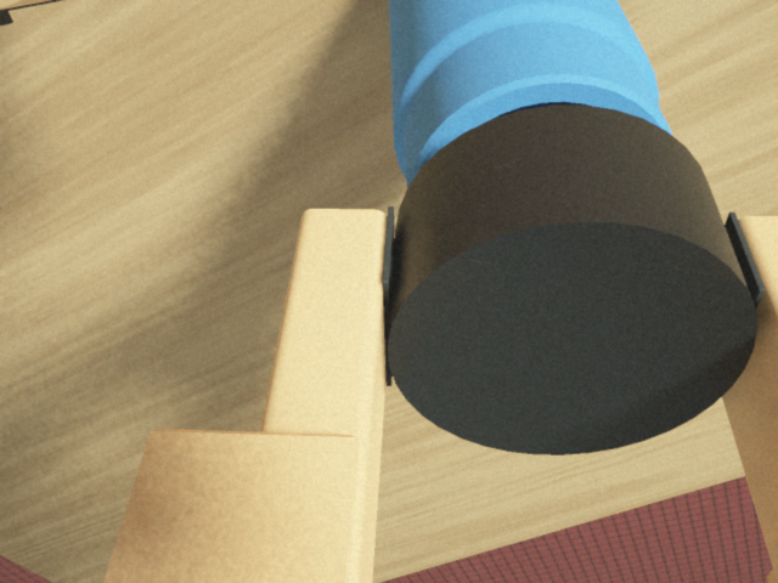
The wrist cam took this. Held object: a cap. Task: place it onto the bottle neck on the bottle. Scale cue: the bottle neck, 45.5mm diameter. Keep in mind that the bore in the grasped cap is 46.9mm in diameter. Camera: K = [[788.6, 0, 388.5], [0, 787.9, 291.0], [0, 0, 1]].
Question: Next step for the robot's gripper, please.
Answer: Swing the cap's rear end 4° right, pivoting on its leading end. Shift the cap 1.3 mm towards the camera. Then slide it straight on.

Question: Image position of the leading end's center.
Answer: [549, 237]

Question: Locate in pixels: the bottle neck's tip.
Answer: [542, 200]

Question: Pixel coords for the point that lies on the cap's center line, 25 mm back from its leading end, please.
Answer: [566, 357]

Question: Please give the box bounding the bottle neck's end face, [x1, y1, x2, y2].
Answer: [413, 82, 675, 294]

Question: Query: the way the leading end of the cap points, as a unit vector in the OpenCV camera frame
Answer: [0.05, -0.72, 0.70]

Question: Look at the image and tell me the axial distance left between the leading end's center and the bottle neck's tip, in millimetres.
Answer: 8.1 mm

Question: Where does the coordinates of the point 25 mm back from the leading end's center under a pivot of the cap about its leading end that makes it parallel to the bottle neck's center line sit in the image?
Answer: [578, 351]

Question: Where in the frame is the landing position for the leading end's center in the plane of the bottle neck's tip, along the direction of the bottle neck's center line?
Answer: [541, 206]

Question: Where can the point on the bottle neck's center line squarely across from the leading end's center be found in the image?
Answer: [550, 230]
